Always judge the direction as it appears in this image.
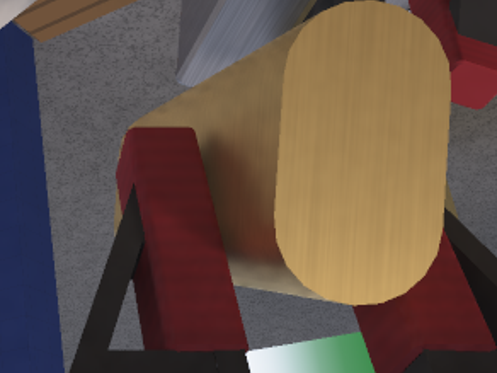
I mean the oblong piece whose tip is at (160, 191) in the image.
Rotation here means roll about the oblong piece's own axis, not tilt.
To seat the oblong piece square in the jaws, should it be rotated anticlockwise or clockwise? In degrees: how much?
anticlockwise, 4.5°
